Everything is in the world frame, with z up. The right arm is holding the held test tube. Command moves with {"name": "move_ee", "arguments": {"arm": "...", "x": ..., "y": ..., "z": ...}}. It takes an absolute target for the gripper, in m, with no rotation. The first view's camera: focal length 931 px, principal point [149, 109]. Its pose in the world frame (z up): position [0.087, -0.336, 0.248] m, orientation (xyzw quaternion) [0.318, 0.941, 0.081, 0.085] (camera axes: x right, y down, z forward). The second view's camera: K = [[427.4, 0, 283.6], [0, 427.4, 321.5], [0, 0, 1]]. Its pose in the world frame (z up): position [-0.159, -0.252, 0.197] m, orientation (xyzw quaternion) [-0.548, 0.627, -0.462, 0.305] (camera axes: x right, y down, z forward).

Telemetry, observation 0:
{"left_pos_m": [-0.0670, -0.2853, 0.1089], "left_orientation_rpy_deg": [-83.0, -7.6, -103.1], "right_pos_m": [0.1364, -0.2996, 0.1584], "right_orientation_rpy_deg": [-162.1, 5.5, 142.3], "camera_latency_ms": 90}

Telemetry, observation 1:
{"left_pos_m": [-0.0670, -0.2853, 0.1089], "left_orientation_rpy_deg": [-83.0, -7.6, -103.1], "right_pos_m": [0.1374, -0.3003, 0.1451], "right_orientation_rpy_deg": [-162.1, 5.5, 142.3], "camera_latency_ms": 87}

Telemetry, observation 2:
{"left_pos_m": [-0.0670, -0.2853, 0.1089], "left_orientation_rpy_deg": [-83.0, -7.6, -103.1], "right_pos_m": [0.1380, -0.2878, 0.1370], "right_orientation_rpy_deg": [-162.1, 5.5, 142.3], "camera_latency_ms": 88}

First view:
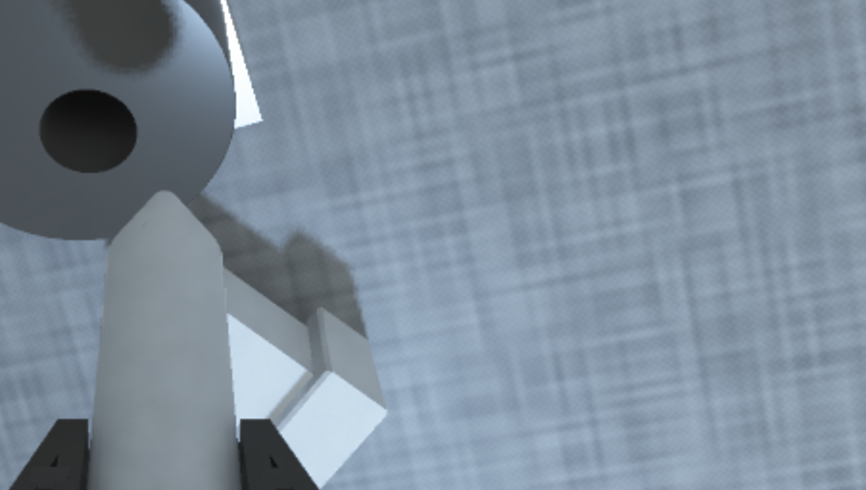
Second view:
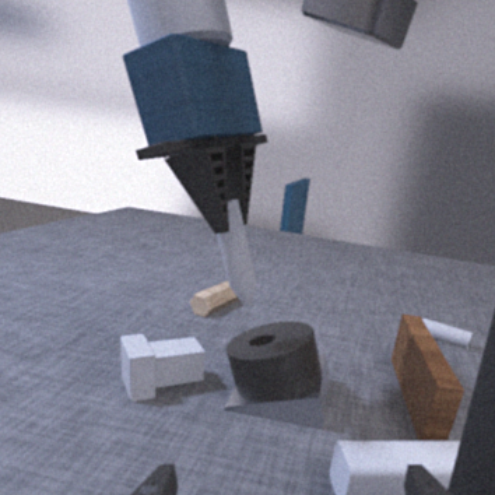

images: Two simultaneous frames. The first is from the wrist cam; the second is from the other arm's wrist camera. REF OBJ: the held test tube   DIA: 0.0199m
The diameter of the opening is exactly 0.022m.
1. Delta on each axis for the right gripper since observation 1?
[0.0006, 0.0125, -0.0081]

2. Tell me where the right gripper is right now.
[0.1380, -0.2878, 0.1370]
